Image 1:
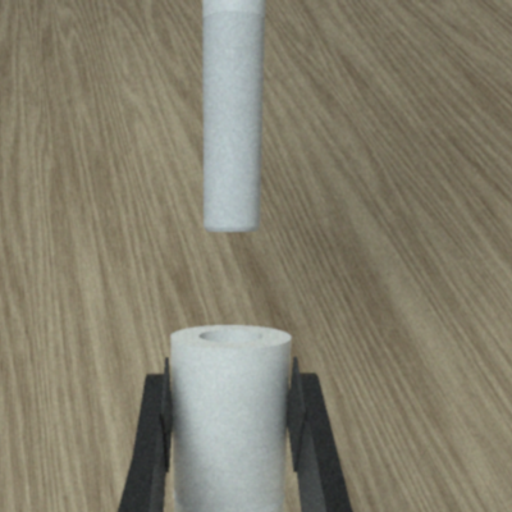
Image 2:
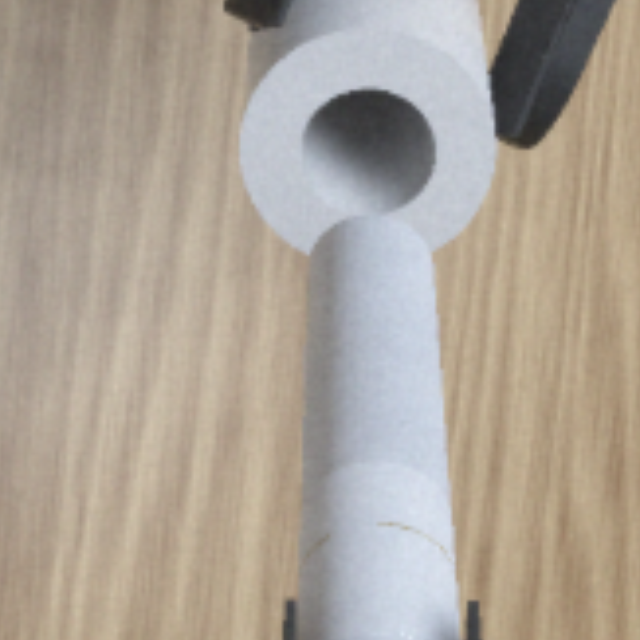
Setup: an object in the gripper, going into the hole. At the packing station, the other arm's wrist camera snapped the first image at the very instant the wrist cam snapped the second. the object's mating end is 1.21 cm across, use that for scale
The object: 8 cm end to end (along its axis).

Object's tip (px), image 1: x=231, y=231
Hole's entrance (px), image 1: x=230, y=335
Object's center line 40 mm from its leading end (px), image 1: x=233, y=19
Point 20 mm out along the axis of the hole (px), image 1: x=231, y=244
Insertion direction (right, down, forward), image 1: [0.00, 0.96, 0.28]
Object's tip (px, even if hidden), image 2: x=370, y=266
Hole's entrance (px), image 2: x=367, y=154
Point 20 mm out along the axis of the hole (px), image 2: x=370, y=251
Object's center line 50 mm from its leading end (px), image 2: x=377, y=607
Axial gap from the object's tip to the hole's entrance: 23 mm
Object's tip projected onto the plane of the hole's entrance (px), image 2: x=367, y=154
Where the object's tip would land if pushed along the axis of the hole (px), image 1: x=230, y=335
